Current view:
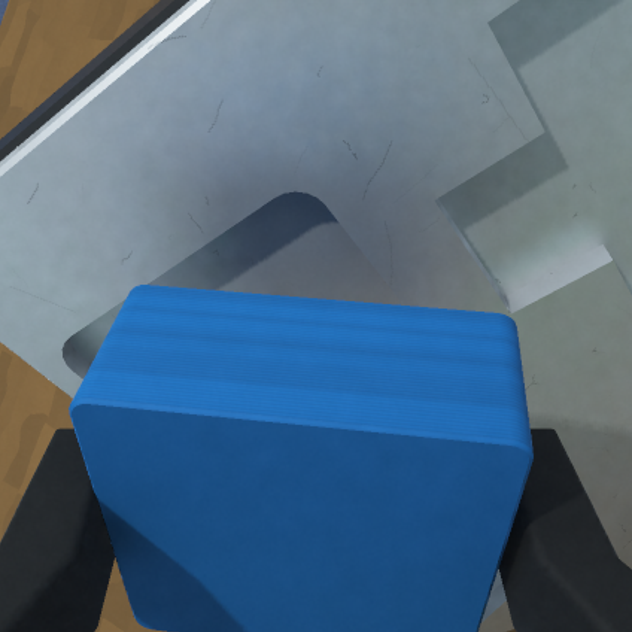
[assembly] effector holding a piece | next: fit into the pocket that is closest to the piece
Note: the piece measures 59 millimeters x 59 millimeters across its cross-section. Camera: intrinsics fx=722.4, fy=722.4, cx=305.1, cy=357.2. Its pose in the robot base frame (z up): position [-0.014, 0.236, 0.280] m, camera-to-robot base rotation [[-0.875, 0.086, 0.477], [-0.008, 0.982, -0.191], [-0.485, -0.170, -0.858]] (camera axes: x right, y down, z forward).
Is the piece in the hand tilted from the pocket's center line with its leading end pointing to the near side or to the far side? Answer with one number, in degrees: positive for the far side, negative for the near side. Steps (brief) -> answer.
Leading end at [316, 430]
20 mm back along its center line: [300, 525]
If it were straight, that would be at [319, 523]
The difference has a component of 3.6 px to the far side
At about 4.05 px/mm, that's 3.6 / 4.05 = 0.9 mm
Its back end leans asin(0.9 / 20) = 3° that way, so its leading end points to the near side
Answer: -3
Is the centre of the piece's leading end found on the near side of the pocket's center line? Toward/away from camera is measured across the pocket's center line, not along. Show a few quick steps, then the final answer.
Leading end at [316, 430], pocket at [270, 376]
Gap along the axis ≈ 27.5 mm
Pushed straight in, it lands at [313, 335]
Its miss has a component of 41.6 px to the near side
Scale that way ≈ 3.69 px/mm
Offset = 41.6 / 3.69 = 11.3 mm
Answer: Yes
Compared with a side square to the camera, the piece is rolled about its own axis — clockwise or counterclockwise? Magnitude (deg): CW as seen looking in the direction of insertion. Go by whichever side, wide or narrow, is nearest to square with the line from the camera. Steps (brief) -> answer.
Across its leading end, its midline runs from [153, 414] to [487, 447]
Square to the camera, that would run from [152, 402] to [483, 459]
So it's rolled about 6° counterclockwise
Answer: 6° counterclockwise
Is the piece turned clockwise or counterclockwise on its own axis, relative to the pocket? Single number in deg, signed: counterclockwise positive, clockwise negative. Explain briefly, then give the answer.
Across its leading end, its midline runs from [153, 414] to [487, 447]
Matched to the pocket, that would run from [194, 479] to [469, 370]
So it's rolled about 36° clockwise
Answer: -36
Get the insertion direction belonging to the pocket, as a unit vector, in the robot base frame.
[0.32, -0.77, -0.55]
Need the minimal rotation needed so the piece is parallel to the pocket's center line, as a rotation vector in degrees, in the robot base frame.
[-1, -5, 7]
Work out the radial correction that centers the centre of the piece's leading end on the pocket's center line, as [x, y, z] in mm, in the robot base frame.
[12.1, 7.2, -3.0]
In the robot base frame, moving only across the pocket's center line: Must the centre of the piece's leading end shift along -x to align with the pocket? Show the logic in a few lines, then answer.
Move right ≈ -9.0 mm, along [-0.86, 0.00, -0.50]
Move to the far side ≈ 11.3 mm, along [0.39, 0.64, -0.67]
x: -9.0 × -0.86 + 11.3 × 0.39 = 12.1 mm
Answer: No
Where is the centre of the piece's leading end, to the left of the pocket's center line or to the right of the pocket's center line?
Right
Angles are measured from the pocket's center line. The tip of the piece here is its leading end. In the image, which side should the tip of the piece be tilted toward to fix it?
Left
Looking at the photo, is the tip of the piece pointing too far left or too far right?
It's pointing too far right.
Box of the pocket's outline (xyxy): [48, 177, 478, 512]
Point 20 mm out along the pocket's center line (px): [267, 444]
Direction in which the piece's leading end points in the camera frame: [0.13, -0.66, 0.74]
